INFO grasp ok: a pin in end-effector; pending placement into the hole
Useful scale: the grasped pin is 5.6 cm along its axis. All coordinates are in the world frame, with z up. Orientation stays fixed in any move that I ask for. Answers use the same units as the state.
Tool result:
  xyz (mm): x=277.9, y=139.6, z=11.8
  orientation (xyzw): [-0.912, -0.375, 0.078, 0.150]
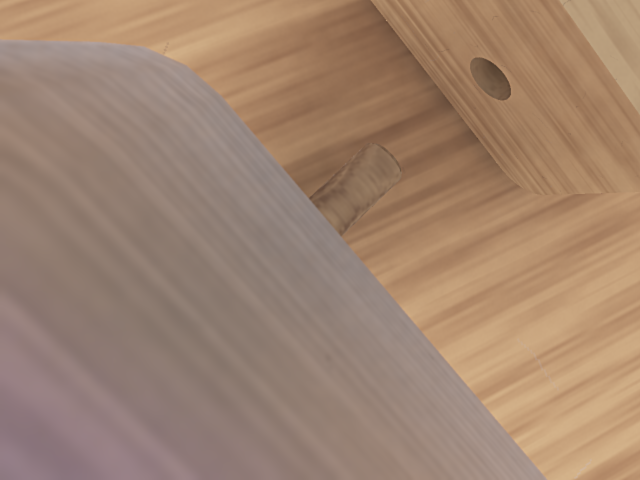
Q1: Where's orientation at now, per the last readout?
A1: [-0.912, -0.375, 0.078, 0.150]
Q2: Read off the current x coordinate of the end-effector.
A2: 277.9 mm
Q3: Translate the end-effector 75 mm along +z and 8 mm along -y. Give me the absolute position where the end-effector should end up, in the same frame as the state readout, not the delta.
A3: x=277.9, y=131.6, z=86.8
